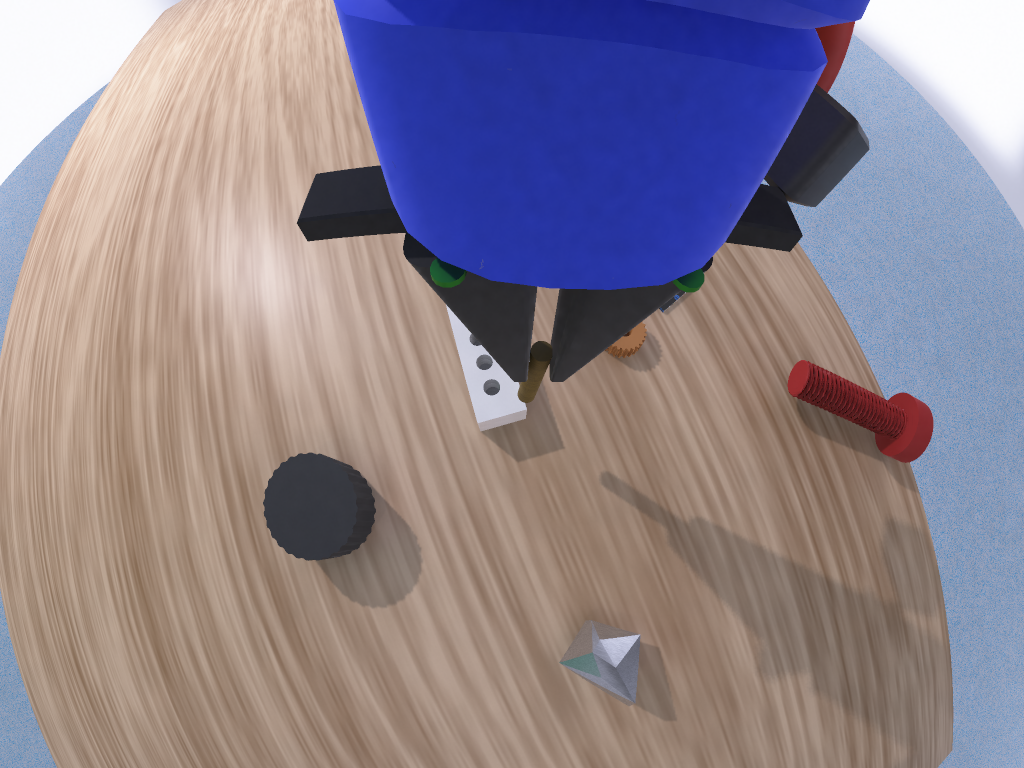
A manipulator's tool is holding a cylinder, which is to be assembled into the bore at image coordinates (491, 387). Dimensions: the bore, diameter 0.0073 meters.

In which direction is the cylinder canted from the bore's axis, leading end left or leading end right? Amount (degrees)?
left, 5°
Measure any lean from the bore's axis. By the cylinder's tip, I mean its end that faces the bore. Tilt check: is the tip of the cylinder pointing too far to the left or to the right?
left
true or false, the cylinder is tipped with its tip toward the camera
true
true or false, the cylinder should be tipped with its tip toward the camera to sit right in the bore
false
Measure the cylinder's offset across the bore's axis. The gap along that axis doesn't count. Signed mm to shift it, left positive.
14 mm
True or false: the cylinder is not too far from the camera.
True
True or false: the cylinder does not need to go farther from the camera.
False
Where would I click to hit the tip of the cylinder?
[526, 394]
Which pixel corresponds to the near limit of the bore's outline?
[491, 395]
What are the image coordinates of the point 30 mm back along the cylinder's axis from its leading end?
[537, 363]
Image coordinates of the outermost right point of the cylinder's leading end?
[535, 394]
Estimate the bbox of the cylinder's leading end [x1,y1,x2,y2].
[517, 386, 535, 402]
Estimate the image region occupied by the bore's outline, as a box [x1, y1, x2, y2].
[483, 379, 500, 395]
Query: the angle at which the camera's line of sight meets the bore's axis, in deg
18°
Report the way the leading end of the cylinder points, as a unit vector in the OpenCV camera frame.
[-0.09, 0.34, 0.94]
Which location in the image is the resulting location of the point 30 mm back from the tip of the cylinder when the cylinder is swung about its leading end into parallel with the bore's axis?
[529, 366]
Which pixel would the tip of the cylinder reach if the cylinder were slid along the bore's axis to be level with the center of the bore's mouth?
[524, 406]
